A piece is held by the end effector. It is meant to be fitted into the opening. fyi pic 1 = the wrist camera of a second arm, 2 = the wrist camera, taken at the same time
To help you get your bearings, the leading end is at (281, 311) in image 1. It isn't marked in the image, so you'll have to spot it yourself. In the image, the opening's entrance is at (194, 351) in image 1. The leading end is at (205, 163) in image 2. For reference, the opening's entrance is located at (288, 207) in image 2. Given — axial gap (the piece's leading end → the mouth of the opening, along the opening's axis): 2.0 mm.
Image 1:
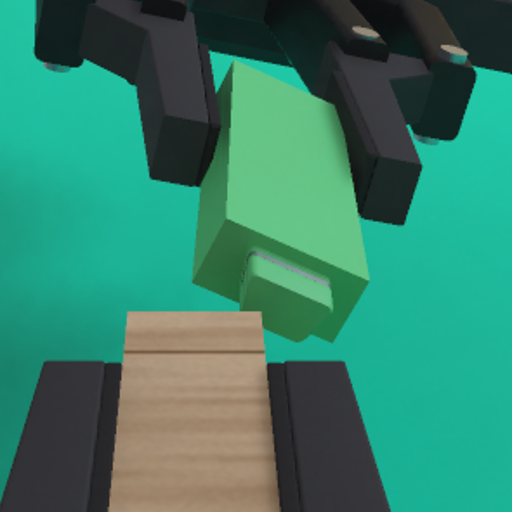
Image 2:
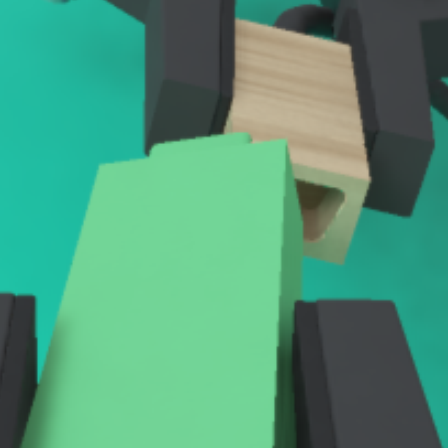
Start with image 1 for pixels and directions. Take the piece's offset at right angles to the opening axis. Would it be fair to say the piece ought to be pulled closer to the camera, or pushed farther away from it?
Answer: pushed

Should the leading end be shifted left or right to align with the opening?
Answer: Left

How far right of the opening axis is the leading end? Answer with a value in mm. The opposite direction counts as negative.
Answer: 9

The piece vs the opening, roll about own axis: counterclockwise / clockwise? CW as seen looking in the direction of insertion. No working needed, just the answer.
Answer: Counterclockwise

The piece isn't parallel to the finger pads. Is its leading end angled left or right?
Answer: Left

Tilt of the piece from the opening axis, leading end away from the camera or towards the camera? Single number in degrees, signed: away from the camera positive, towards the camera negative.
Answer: 0

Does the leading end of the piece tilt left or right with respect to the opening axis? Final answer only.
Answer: Left

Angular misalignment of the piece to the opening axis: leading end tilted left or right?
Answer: Left

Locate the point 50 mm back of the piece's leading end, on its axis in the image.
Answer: (274, 131)

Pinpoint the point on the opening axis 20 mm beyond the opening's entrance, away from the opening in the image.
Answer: (194, 261)

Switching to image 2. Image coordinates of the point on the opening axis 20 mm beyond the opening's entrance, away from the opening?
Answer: (293, 321)

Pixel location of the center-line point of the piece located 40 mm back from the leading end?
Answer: (169, 414)

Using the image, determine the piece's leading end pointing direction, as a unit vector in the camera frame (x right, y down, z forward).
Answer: [0.13, -0.36, 0.92]

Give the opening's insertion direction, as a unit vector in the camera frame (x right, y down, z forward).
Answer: [0.09, -0.37, 0.92]

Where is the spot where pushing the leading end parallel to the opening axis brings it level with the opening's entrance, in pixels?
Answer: (206, 153)

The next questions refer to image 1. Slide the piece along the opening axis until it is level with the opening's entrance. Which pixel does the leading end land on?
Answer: (282, 321)
